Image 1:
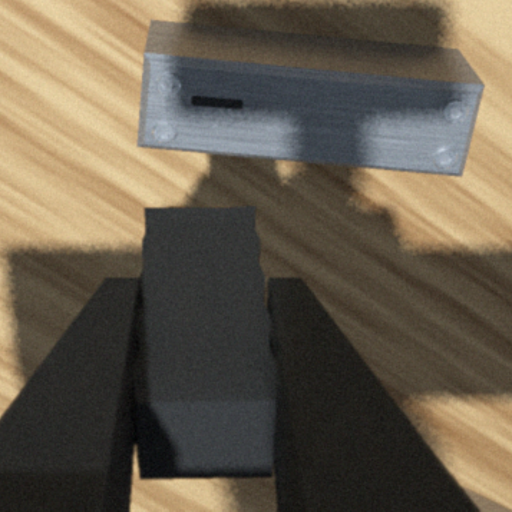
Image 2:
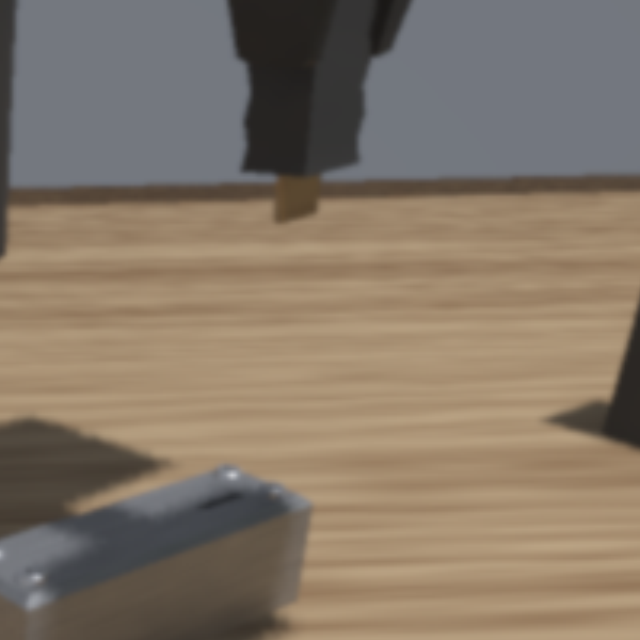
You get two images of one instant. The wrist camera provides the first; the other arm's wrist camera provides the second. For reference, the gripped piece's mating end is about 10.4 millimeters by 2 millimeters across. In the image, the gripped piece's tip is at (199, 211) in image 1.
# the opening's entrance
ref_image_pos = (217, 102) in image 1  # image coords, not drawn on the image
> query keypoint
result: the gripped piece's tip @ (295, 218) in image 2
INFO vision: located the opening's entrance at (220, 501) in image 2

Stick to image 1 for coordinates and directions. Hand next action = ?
Tilt the gripped piece's rear end 2° to the near side, pivoting on its tip. Roll it 6° clockwise, as seen from its rear end. Shift the gripped piece 3 mm right and 5 mm to the far side. Then push it straight in.

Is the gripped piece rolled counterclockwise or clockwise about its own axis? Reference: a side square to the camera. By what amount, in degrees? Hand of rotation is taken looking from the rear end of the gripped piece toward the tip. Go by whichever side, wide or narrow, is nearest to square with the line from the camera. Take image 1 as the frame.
clockwise, 1°

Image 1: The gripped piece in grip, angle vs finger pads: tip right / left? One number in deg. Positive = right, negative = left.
-1
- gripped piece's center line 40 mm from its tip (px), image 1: (205, 424)
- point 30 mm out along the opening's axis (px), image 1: (217, 174)
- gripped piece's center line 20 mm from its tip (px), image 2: (307, 84)
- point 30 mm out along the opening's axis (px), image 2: (240, 341)
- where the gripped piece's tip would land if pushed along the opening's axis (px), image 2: (254, 505)
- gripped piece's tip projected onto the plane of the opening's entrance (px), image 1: (203, 77)
